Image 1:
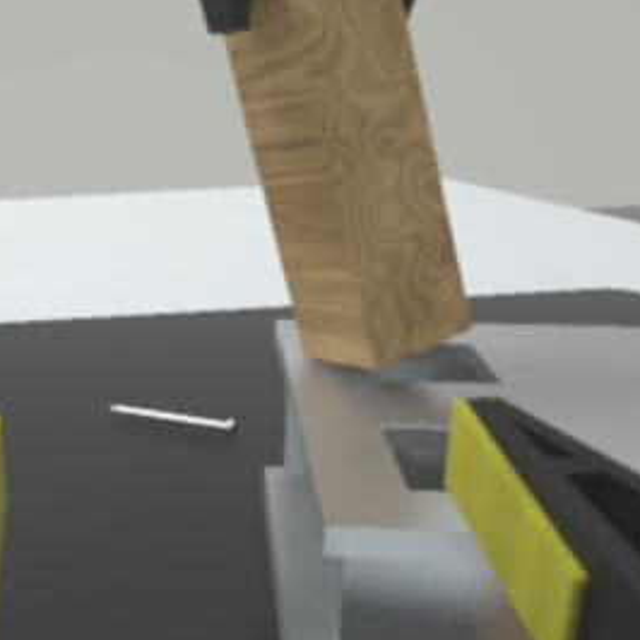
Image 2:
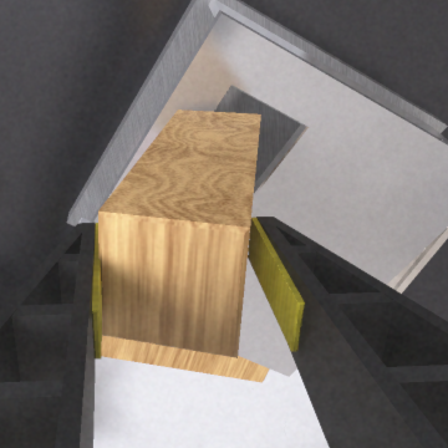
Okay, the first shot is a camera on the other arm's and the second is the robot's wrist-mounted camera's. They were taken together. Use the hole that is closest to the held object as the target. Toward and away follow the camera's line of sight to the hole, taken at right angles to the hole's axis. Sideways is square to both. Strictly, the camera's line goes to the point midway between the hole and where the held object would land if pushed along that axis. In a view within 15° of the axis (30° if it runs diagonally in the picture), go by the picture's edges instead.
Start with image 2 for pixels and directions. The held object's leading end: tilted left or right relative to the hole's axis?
right
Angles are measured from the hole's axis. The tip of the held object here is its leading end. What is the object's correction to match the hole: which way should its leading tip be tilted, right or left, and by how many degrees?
Left, 9 degrees
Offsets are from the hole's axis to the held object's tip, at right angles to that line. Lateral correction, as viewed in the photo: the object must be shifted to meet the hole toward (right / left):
Right
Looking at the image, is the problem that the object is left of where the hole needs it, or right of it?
It's left of it.
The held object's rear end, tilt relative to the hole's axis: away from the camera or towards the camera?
towards
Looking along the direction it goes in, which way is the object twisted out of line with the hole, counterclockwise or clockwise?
It's twisted 29° counterclockwise out of line.
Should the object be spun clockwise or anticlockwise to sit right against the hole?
clockwise
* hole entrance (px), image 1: (419,360)
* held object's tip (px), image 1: (386,344)
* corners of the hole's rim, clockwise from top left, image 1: (345,340), (471,343), (503,382), (362,379)
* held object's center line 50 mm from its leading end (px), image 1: (334,125)
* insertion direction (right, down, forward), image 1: [0.00, 0.96, 0.28]
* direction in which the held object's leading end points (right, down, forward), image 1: [0.27, 0.94, 0.21]
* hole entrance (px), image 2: (243,143)
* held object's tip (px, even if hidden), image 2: (216,150)
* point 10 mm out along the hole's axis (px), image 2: (248,156)
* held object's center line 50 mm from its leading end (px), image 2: (196,207)
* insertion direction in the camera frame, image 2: [0.03, -0.51, 0.86]
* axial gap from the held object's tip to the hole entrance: 5.0 mm
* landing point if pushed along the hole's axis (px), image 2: (214,144)
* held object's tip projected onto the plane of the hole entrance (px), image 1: (385,366)
